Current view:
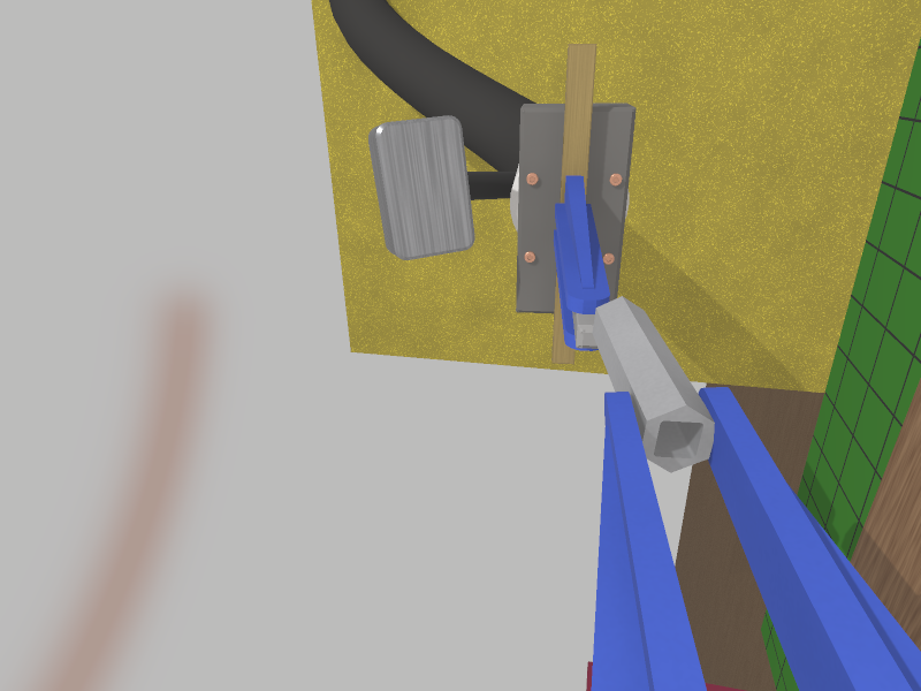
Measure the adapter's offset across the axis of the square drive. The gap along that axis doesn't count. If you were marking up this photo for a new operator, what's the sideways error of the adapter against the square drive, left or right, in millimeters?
Right, 7 mm
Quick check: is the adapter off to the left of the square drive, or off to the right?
It's off to the right.
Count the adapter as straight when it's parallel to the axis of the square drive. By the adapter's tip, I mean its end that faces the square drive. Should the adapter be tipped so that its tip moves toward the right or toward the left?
Its tip should move toward the right.
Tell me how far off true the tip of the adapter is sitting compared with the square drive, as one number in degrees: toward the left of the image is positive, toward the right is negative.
4.9°
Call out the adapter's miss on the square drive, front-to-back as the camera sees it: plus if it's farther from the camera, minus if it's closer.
-5 mm
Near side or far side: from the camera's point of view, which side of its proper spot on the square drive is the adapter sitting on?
Near side
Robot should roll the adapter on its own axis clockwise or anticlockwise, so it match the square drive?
anticlockwise
